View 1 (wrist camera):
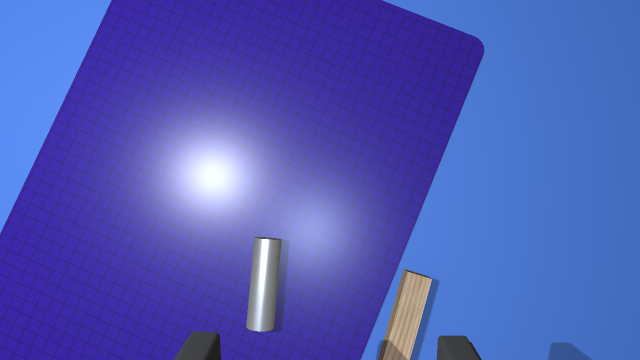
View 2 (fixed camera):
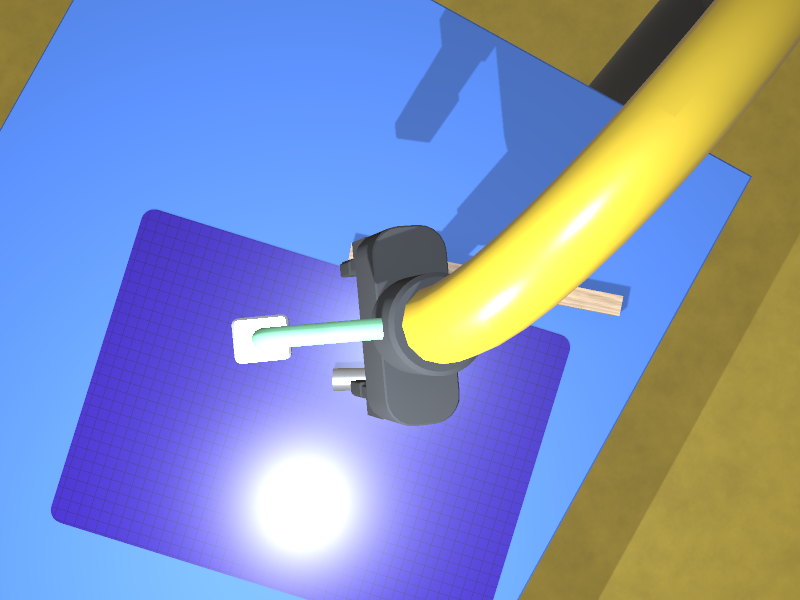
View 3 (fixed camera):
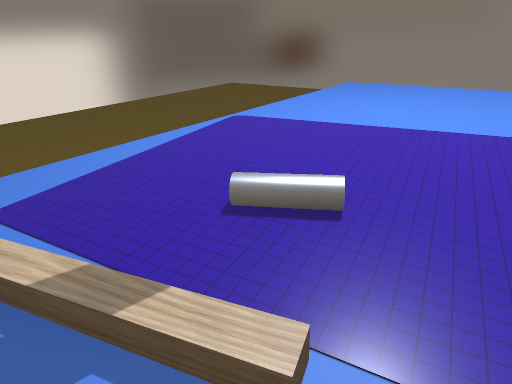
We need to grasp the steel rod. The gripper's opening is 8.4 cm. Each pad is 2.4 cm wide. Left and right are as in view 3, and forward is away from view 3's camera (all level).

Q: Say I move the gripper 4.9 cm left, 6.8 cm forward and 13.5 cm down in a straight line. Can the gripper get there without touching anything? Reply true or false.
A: true
